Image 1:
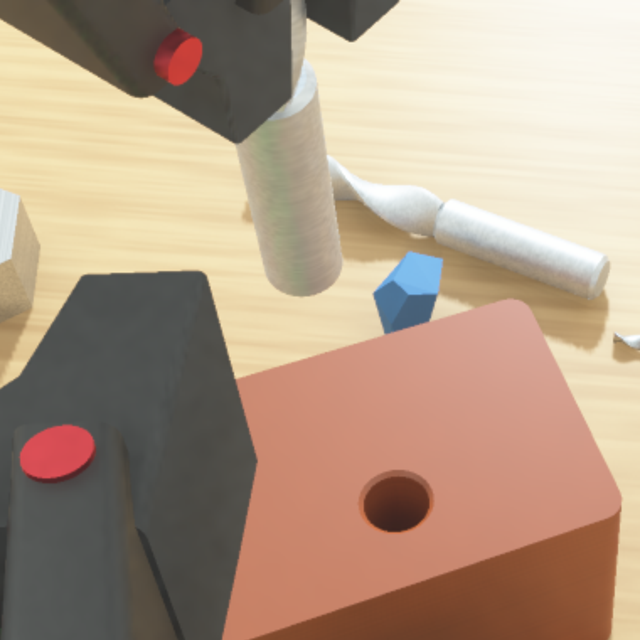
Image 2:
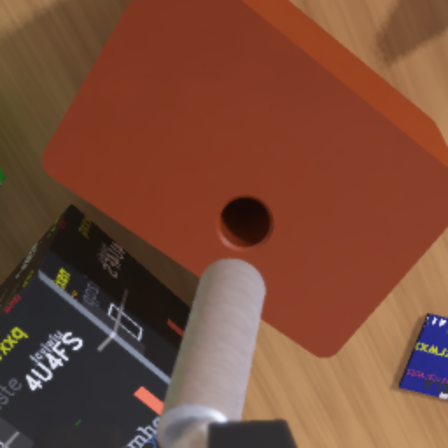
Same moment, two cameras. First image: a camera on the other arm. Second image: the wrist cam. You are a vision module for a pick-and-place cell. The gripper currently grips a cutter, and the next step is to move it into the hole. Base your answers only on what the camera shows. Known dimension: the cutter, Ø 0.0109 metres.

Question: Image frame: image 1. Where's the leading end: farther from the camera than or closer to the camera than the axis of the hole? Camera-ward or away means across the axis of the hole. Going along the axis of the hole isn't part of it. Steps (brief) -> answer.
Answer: Image 1: leading end at (304, 267), hole at (396, 501)
Image 2: leading end at (233, 285), hole at (244, 224)
Let g be the gap along the axis, d the offset away from image 1's camera, and s the offset to the right in image 1
s ≈ -7.5 mm
In image 1 it looks 34.4 mm out along the axis: 0.53 g + 0.85 d + 0.02 s = 34.4
In image 2 it looks 9.7 mm out along the axis: 0.34 g - 0.7 d + 0.62 s = 9.7
Solving: g = 55.1 mm, d = 6.3 mm
Answer: Farther
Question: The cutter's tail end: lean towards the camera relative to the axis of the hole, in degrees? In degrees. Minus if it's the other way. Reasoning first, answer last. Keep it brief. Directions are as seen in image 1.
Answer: If it were straight, the cutter would be seen about 42° from end-on
It's seen about 33° from end-on
Its tail end leans 42 - 33 = 9° closer to the camera, so its leading end points farther from the camera
Answer: 9
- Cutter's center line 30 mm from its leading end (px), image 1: (279, 135)
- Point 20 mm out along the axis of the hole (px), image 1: (385, 434)
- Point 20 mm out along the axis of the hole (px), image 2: (242, 259)
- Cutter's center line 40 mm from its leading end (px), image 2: (195, 438)
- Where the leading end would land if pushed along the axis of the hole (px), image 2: (240, 178)
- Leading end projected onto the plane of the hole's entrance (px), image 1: (346, 478)
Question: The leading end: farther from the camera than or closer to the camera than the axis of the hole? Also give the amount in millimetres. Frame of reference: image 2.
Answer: Closer, 9.7 mm
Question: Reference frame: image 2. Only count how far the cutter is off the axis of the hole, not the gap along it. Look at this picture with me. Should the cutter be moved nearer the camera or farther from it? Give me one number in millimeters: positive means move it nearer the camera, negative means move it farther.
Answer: -9.7 mm
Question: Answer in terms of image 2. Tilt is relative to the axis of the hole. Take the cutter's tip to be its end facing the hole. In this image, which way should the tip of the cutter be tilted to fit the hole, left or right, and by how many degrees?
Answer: Left, 5 degrees
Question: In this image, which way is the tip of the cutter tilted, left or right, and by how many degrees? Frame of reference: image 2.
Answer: Right, 5 degrees
